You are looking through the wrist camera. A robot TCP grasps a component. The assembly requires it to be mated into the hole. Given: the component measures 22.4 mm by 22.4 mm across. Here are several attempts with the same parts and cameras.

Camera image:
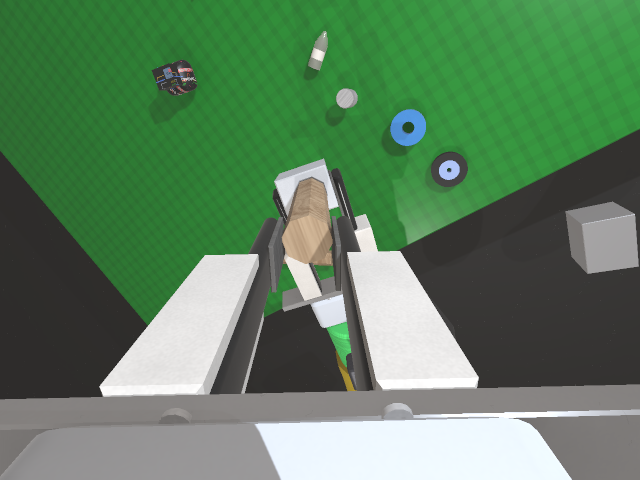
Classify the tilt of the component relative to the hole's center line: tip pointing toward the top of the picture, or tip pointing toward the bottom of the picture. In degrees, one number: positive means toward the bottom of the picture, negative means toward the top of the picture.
-0.1
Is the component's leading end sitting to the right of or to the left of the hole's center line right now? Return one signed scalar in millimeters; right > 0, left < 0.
0
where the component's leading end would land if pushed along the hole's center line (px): [310, 193]

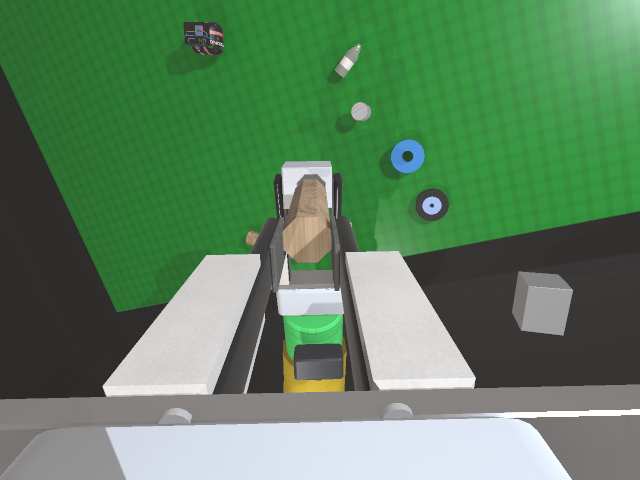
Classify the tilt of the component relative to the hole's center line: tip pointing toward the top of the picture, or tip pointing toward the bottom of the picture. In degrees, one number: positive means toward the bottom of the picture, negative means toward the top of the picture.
0.0
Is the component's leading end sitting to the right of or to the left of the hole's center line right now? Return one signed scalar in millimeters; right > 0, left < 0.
0
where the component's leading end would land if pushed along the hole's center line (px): [311, 189]

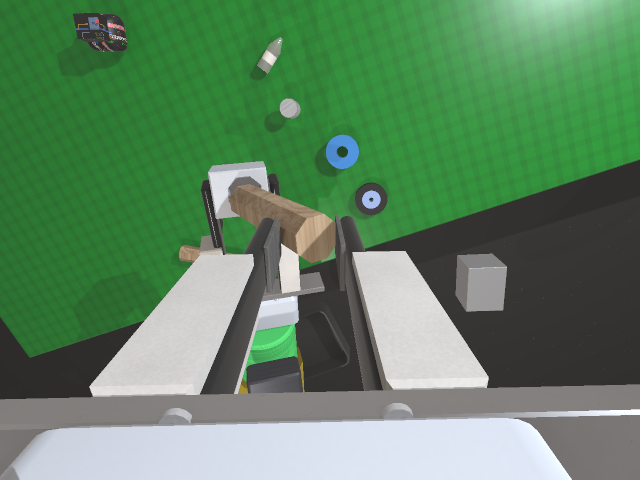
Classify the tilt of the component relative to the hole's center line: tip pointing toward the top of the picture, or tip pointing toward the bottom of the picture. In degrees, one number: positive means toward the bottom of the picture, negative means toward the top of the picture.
0.7
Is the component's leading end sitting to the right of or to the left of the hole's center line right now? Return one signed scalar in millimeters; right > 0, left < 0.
0
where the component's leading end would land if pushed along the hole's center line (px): [245, 199]

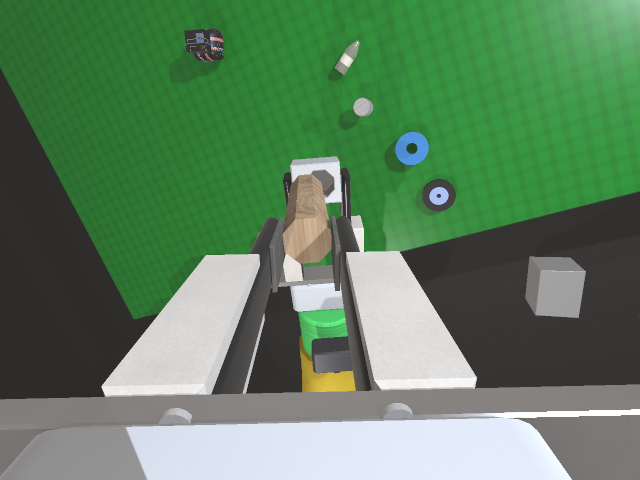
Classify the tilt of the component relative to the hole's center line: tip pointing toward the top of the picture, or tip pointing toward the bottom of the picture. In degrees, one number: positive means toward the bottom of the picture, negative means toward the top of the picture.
-2.4
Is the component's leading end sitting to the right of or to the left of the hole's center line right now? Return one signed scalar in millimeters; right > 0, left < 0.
-10
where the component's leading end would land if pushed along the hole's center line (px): [307, 182]

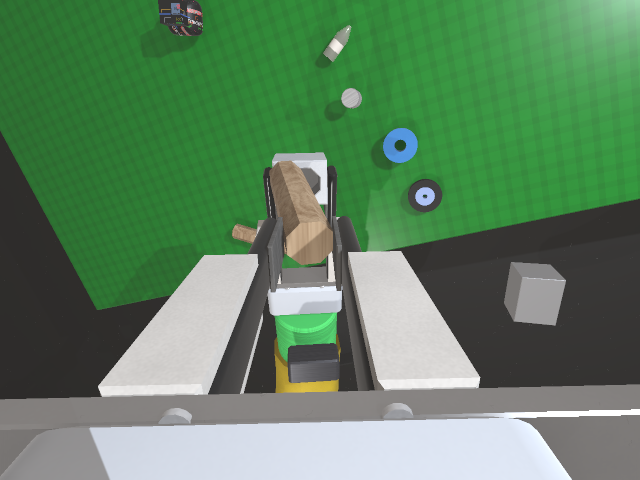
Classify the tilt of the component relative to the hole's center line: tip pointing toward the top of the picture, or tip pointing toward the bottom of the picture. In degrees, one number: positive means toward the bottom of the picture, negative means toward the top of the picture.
-7.1
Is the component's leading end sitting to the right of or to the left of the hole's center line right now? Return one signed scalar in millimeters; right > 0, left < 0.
-13
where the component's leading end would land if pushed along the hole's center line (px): [285, 175]

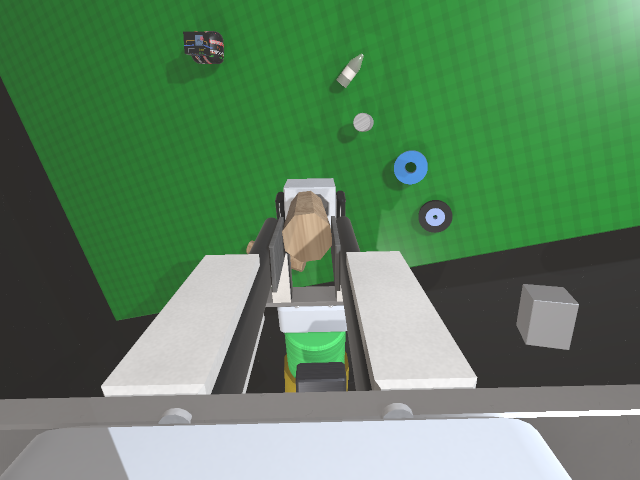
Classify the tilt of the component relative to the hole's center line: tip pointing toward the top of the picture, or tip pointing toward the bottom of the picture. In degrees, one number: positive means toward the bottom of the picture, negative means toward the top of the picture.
5.9
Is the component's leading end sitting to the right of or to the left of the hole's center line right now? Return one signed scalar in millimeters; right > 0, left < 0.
-5
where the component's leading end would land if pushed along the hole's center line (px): [306, 203]

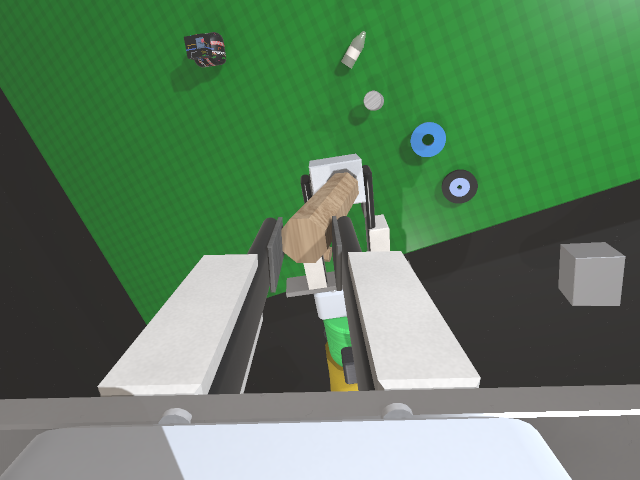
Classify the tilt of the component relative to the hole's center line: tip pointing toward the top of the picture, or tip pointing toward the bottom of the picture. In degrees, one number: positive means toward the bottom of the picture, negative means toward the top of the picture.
-3.4
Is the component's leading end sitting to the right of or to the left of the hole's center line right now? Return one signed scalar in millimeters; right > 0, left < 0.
0
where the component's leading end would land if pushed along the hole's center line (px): [341, 185]

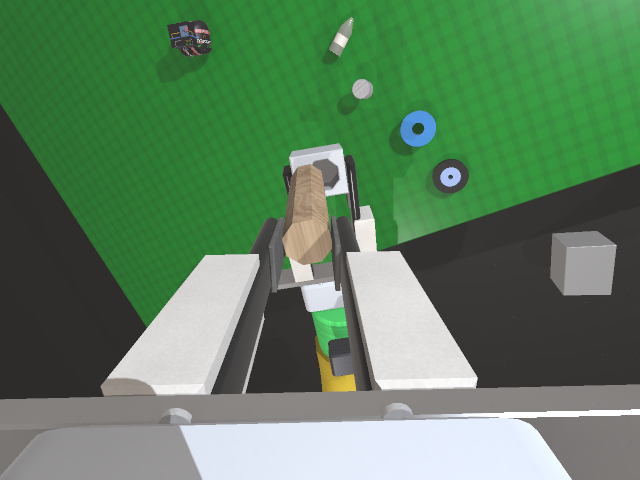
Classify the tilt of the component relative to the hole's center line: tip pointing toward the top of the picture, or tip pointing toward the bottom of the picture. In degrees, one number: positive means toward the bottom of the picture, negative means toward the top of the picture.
-5.7
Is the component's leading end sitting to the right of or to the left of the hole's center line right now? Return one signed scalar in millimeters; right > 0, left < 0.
-12
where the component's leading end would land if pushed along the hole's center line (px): [307, 178]
